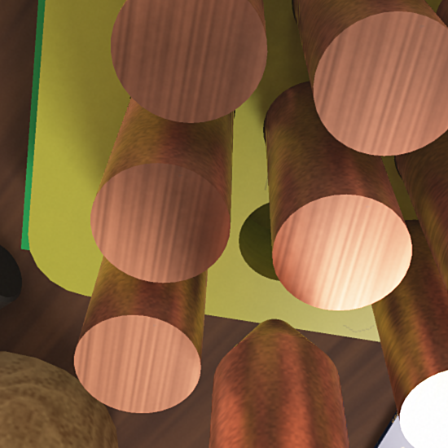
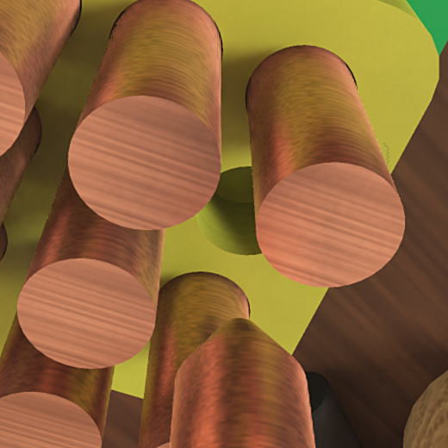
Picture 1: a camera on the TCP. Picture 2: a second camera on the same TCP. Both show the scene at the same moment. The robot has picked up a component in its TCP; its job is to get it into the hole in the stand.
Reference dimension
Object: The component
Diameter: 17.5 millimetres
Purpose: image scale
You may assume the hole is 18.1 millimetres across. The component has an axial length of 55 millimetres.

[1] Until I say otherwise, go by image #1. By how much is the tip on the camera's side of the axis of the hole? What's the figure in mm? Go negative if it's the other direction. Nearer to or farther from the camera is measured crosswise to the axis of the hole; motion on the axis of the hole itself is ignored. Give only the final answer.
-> 1.7
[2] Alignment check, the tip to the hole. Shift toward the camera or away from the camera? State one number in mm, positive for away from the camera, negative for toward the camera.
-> 1.7
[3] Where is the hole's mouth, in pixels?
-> (287, 241)
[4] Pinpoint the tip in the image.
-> (274, 334)
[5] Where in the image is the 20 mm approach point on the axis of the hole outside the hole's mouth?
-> (294, 310)
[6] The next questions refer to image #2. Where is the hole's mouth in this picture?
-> (247, 212)
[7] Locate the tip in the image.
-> (239, 334)
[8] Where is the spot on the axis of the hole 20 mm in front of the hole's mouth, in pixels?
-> (251, 283)
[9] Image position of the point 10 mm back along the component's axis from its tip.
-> (240, 386)
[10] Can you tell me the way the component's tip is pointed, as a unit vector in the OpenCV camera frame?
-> [0.03, -0.44, 0.90]
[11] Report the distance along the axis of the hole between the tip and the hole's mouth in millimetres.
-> 27.6 mm
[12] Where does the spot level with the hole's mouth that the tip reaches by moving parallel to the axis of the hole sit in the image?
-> (235, 227)
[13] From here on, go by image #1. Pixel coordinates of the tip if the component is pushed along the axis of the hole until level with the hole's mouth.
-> (268, 234)
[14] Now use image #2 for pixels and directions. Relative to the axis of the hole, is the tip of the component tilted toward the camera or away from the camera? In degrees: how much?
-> Toward, 1°
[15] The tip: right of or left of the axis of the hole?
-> Left
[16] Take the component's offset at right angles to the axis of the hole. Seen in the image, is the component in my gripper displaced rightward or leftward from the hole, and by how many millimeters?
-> Leftward, 2.2 mm
